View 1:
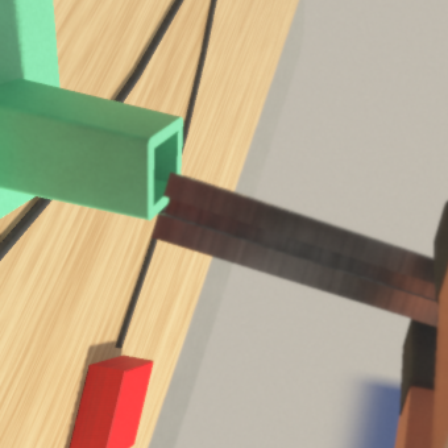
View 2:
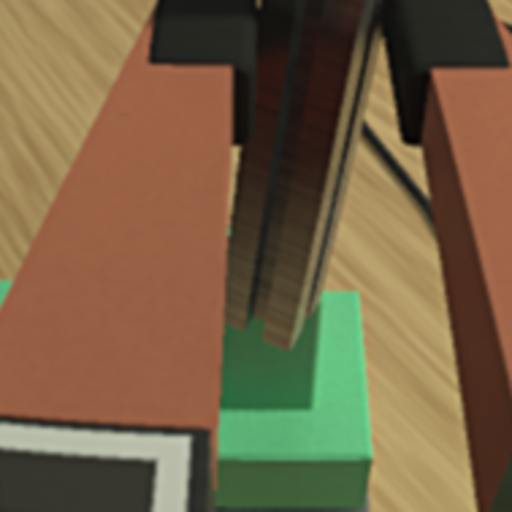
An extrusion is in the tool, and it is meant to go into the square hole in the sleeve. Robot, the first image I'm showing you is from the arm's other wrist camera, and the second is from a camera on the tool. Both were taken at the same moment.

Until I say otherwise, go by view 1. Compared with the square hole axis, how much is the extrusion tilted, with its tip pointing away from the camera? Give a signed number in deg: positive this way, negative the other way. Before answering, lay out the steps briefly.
If it were straight, the extrusion would be seen about 72° from end-on
It's seen about 74° from end-on
Its tail end leans 74 - 72 = 2° away from the camera, so its tip points toward the camera
Final answer: -2
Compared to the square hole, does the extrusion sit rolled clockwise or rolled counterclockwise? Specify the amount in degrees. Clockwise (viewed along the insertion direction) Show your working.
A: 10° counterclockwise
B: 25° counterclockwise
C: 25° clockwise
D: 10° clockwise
Across its tip, its midline runs from (162, 236) to (181, 174)
Matched to the square hole, that would run from (167, 233) to (175, 176)
So it's rolled about 25° clockwise
Final answer: C
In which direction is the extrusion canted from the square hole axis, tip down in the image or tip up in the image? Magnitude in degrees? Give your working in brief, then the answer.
Tip at (171, 205)
30 mm back along its center line: (357, 265)
If it were straight, that would be at (362, 247)
The difference has a component of 18.7 px down in the image
At about 6.17 px/mm, that's 18.7 / 6.17 = 3.0 mm
Its tail end leans asin(3.0 / 30) = 6° that way, so its tip points up in the image
Final answer: up, 6°
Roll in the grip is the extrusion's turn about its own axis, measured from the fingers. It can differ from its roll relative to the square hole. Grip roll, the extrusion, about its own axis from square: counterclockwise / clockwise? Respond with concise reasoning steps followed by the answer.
Across its tip, its midline runs from (162, 236) to (181, 174)
Square in the fingers, that would run from (167, 233) to (175, 176)
So it's rolled about 25° clockwise
Final answer: clockwise
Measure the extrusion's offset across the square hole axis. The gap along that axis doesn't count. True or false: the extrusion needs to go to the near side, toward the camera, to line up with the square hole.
False
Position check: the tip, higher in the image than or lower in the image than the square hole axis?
lower
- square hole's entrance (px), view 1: (166, 167)
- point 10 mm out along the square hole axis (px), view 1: (224, 180)
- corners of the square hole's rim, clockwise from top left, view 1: (153, 148), (178, 130), (176, 184), (153, 206)
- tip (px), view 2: (270, 309)
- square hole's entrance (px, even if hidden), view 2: (271, 264)
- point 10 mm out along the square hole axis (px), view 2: (272, 214)
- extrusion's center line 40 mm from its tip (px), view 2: (315, 62)
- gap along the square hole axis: 6.1 mm
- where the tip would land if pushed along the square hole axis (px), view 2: (269, 338)
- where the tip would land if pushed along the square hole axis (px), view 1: (130, 196)
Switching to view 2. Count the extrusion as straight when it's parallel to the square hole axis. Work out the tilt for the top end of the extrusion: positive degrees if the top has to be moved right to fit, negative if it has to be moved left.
-6°
